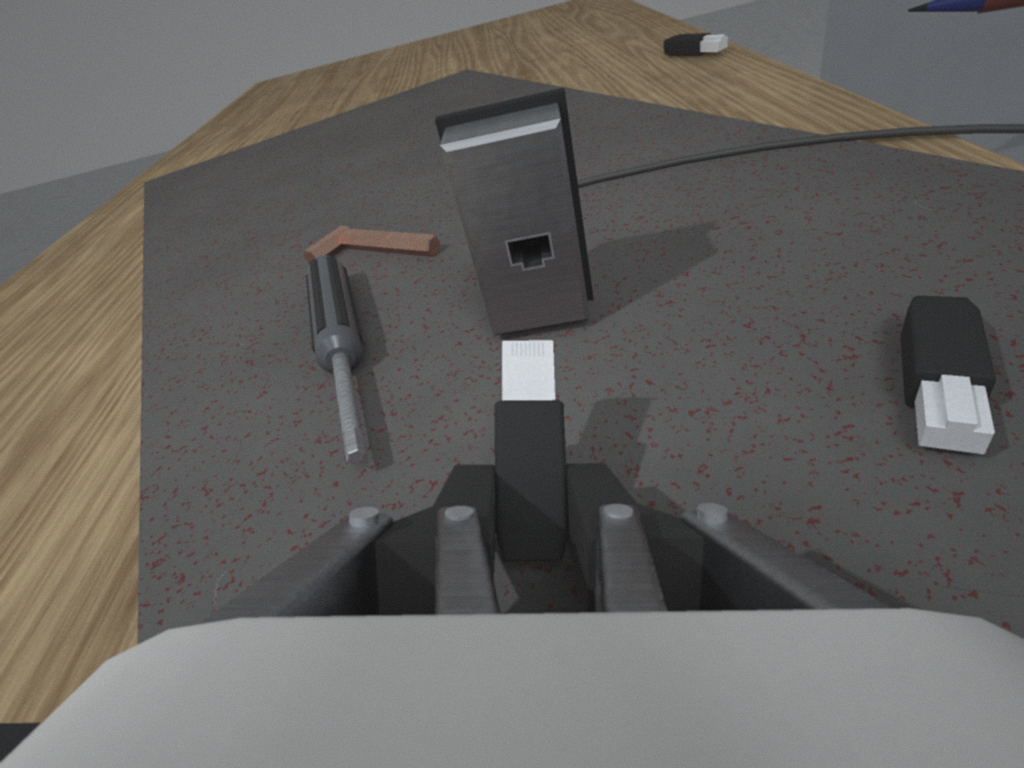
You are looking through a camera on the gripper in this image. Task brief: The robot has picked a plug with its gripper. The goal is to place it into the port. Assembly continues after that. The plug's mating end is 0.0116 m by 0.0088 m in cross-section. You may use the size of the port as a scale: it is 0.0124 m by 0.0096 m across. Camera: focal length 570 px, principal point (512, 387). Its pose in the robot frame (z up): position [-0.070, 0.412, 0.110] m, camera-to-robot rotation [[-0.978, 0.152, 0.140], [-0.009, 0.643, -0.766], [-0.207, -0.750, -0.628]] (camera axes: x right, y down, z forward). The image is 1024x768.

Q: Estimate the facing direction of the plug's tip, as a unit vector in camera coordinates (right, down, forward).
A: [-0.01, -0.95, 0.31]

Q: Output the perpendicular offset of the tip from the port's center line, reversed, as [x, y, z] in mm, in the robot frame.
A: [-1.4, 0.0, 0.0]

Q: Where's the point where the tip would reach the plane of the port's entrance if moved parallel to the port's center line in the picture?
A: (525, 250)

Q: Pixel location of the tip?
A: (527, 345)

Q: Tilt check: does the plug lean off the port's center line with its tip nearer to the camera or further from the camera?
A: Nearer

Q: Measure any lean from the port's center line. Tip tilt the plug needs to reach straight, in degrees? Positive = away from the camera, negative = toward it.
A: +32°

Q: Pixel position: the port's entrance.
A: (529, 249)

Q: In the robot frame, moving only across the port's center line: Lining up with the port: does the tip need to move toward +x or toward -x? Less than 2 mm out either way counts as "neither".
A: neither

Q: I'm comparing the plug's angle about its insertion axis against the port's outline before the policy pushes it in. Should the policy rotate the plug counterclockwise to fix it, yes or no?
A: Yes.

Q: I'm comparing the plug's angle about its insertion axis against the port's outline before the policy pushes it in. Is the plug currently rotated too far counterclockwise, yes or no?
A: No.

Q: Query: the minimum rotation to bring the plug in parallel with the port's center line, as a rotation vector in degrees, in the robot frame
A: [31, 0, 5]

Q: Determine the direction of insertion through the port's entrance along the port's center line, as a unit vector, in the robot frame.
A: [0.00, -1.00, 0.00]

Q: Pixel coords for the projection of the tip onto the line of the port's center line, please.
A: (532, 345)
